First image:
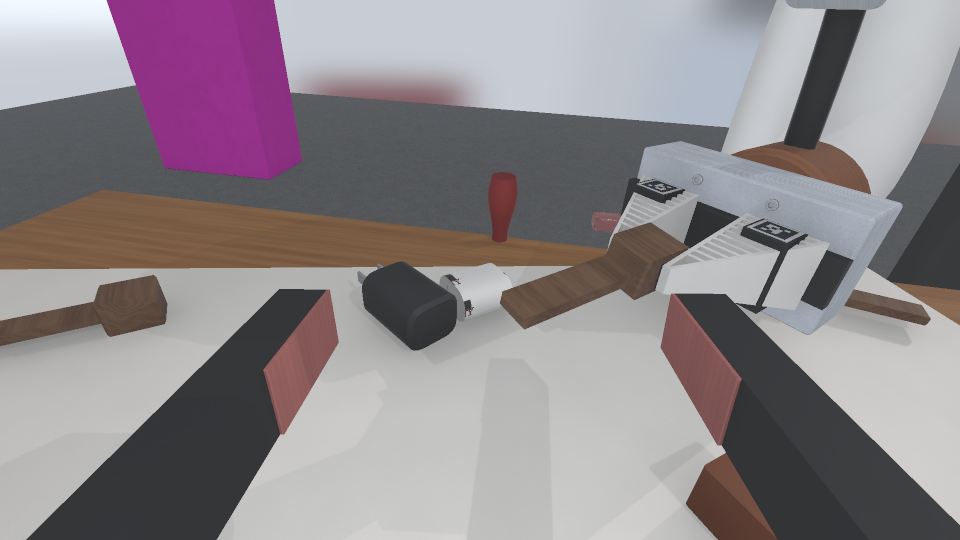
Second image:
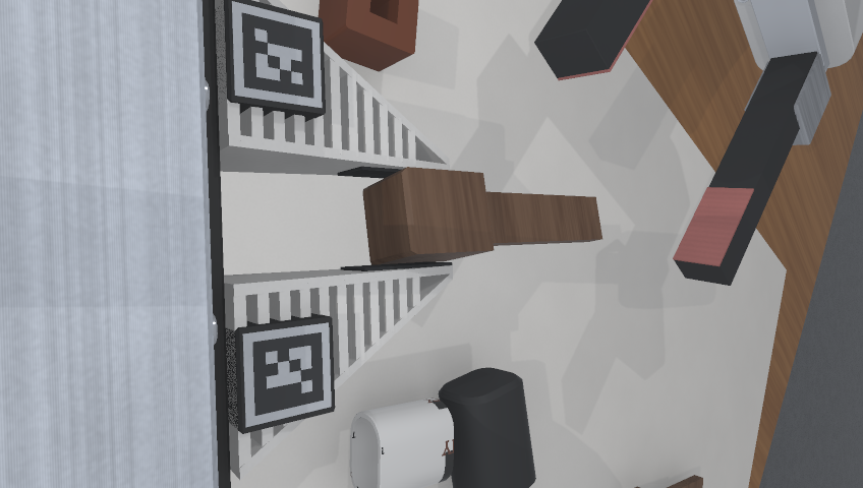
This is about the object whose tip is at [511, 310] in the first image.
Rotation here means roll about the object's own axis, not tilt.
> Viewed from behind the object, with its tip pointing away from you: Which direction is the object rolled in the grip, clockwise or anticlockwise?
Anticlockwise
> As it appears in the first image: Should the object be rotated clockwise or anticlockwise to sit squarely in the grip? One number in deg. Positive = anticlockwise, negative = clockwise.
9
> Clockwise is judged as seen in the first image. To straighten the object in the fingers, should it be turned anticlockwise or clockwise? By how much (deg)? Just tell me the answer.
9 degrees anticlockwise
